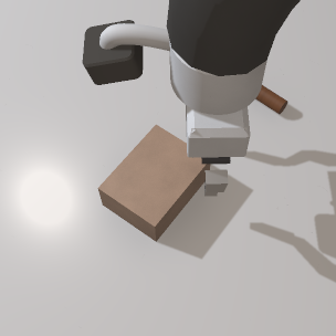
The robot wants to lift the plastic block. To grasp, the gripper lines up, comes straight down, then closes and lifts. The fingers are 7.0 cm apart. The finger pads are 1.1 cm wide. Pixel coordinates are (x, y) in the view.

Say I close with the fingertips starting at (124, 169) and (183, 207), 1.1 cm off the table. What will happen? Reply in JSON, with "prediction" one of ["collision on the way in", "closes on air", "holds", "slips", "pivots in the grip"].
{"prediction": "holds"}
